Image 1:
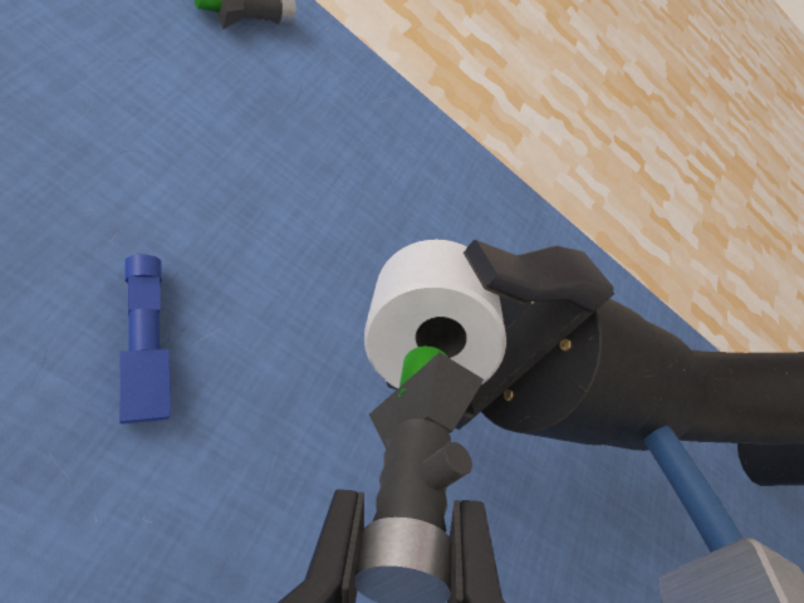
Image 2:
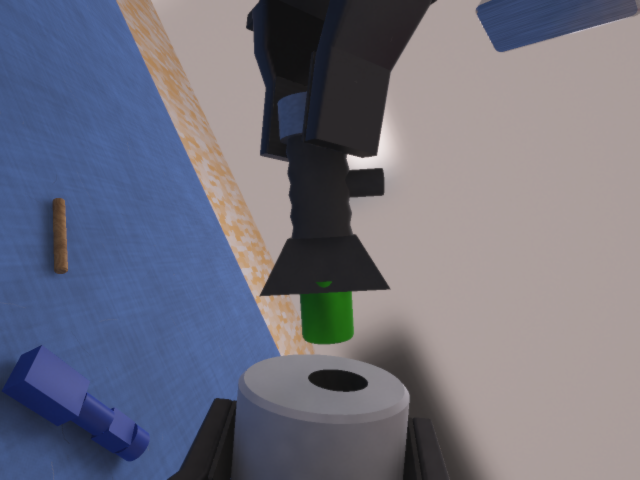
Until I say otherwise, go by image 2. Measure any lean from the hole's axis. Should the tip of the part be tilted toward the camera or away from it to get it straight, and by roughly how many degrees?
Toward the camera, 3°
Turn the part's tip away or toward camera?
toward
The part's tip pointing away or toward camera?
away
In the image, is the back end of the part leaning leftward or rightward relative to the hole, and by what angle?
Leftward, 8°
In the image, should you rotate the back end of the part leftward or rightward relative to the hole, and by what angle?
Rightward, 8°
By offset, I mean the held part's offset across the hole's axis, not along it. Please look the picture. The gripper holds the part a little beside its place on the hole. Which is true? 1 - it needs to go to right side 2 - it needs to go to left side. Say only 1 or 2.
1
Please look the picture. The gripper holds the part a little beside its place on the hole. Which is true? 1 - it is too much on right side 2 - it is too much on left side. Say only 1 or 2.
2
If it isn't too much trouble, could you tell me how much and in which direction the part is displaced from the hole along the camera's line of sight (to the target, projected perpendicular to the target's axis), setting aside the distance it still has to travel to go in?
2.3 mm away from the camera
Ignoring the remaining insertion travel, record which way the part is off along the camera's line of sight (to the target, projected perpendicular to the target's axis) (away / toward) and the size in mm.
Away, 2.3 mm
